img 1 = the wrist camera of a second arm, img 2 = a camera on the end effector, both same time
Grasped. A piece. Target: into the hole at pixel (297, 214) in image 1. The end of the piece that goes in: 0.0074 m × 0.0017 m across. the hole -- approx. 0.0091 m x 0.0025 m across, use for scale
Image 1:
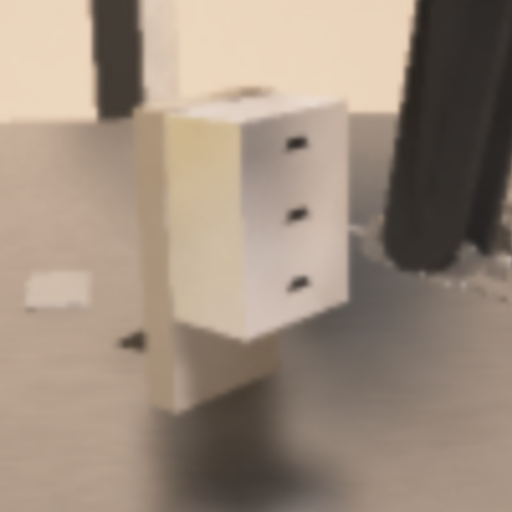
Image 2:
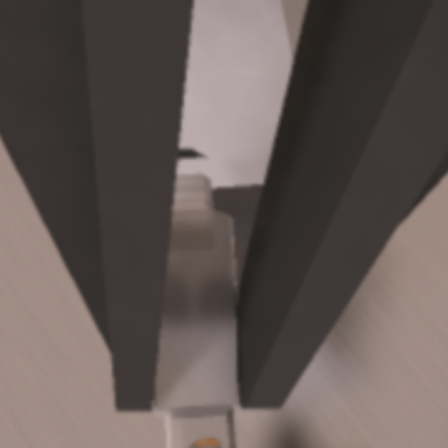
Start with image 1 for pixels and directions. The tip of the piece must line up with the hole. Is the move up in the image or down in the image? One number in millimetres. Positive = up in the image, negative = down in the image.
+0.7
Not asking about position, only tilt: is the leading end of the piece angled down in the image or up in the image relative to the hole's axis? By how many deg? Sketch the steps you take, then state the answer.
Leading end at (353, 228)
30 mm back along its center line: (465, 267)
If it were straight, that would be at (460, 249)
The difference has a component of 17.1 px down in the image
At about 4.42 px/mm, that's 17.1 / 4.42 = 3.9 mm
Its rear end leans asin(3.9 / 30) = 7° that way, so its leading end points up in the image
Final answer: Up, 7 degrees
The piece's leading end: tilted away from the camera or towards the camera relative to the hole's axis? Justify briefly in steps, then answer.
Leading end at (353, 228)
30 mm back along its center line: (465, 267)
If it were straight, that would be at (460, 249)
The difference has a component of 11.1 px away from the camera
At about 2.36 px/mm, that's 11.1 / 2.36 = 4.7 mm
Its rear end leans asin(4.7 / 30) = 9° that way, so its leading end points towards the camera
Final answer: Towards
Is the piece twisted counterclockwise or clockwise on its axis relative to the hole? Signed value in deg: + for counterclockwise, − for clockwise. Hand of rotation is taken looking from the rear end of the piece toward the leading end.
-24
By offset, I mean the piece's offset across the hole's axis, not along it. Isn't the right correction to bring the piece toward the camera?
Yes
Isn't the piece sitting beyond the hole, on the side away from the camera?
Yes
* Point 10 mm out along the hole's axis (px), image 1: (329, 220)
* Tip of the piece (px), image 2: (184, 176)
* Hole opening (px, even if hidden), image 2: (140, 76)
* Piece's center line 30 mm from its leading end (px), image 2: (198, 410)
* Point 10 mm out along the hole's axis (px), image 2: (133, 152)
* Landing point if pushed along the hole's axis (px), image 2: (192, 85)
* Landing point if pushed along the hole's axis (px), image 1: (314, 220)
